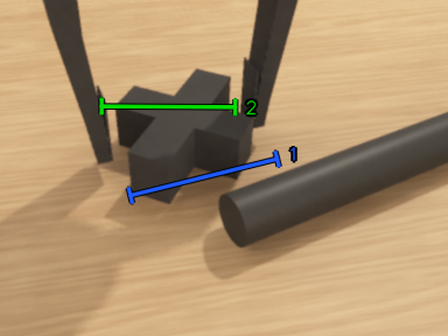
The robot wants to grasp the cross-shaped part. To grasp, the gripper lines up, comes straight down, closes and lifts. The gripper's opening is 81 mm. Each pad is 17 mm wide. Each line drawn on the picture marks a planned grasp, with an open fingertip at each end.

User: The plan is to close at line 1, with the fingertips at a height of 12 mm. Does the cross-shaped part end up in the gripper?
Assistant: No
